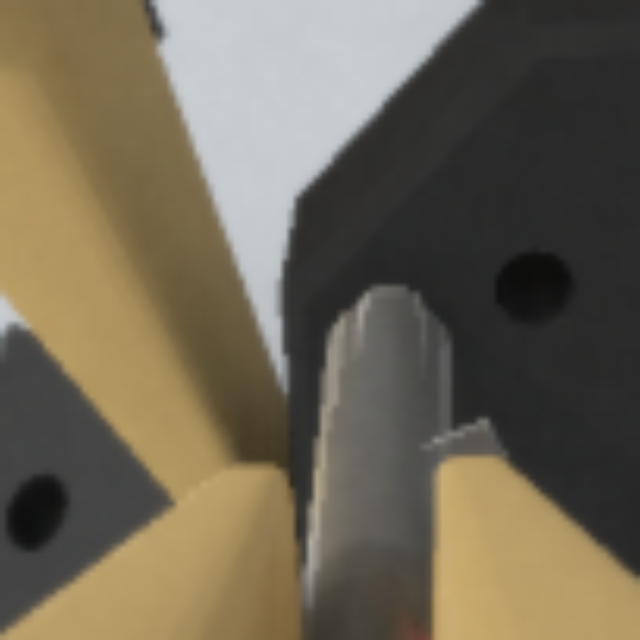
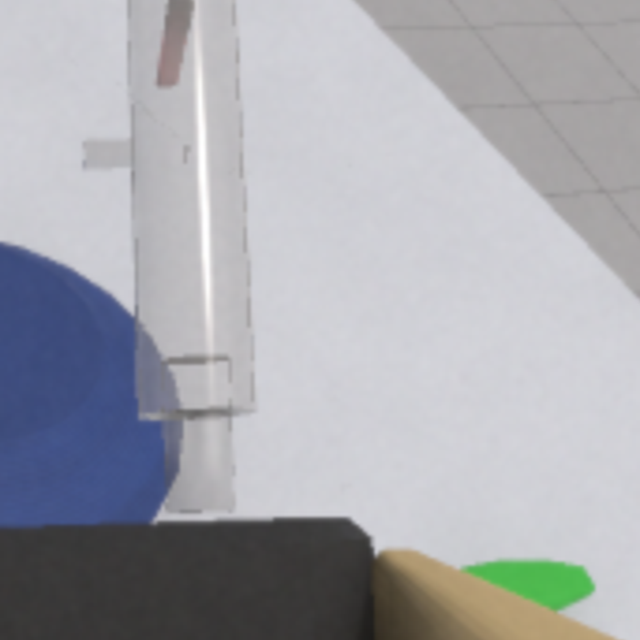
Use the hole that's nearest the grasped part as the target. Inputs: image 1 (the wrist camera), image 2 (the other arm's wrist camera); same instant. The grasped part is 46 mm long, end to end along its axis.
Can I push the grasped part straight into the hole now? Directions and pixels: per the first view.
Not yet. Shift the grasped part 7.7 mm to the right and 1.1 mm toward the viewer. Then slide it straight in.
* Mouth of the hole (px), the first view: (535, 289)
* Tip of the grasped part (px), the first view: (391, 314)
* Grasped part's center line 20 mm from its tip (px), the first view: (381, 485)
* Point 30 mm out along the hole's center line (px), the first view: (562, 564)
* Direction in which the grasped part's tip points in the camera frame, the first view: [0.00, -0.40, 0.92]
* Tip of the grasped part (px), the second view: (200, 512)
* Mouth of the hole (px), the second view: (63, 526)
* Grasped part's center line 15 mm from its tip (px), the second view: (190, 240)
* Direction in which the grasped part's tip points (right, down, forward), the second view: [0.04, 1.00, -0.02]
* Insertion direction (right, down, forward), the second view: [0.04, 1.00, -0.02]
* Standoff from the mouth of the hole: 0.5 mm
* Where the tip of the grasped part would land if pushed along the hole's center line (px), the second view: (201, 521)
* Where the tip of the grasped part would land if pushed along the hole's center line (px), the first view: (391, 311)
